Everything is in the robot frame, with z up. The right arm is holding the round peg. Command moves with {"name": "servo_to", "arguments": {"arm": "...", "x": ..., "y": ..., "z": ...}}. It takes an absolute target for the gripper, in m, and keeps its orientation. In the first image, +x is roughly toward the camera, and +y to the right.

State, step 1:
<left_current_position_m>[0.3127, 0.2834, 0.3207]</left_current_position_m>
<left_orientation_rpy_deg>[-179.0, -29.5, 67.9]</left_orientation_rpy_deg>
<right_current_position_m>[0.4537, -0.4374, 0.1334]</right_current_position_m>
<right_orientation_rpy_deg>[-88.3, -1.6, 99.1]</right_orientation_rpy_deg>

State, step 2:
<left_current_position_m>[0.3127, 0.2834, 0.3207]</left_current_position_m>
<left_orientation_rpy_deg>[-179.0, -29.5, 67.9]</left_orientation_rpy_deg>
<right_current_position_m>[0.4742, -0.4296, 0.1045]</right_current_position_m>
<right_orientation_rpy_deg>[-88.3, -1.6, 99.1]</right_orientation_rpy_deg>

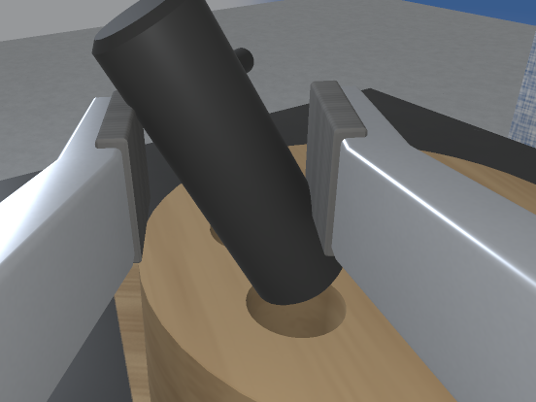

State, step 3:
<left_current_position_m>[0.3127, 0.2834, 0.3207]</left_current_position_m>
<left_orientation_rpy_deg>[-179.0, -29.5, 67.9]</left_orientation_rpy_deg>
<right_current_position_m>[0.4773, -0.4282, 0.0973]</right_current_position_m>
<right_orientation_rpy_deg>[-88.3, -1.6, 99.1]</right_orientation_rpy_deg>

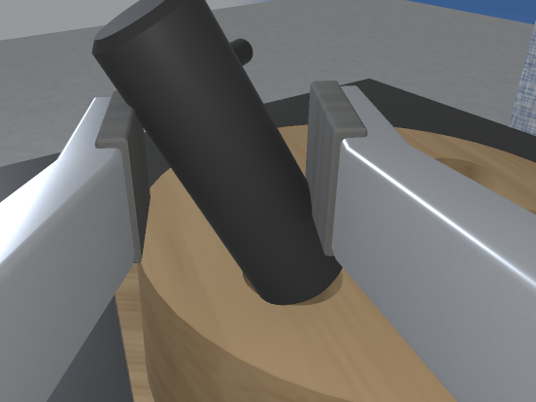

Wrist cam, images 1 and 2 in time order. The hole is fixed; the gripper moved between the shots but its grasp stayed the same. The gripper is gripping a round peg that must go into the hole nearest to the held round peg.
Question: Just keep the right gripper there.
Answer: {"name": "servo_to", "arguments": {"arm": "right", "x": 0.4773, "y": -0.4282, "z": 0.0973}}

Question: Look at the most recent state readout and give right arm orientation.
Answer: [-88.3, -1.6, 99.1]
